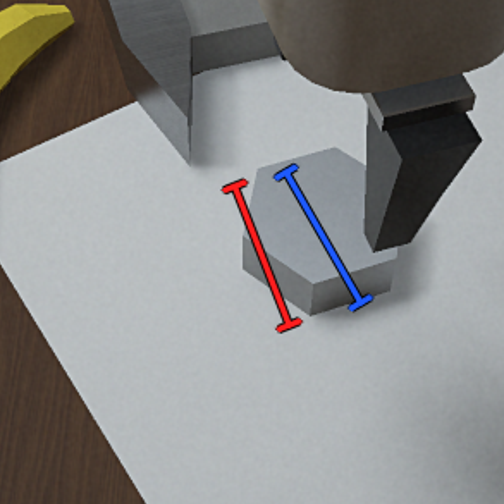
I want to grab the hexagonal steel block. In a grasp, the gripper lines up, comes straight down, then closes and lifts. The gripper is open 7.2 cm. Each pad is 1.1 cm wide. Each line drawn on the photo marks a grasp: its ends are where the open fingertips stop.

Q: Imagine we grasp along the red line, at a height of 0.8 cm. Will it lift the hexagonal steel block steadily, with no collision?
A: No.
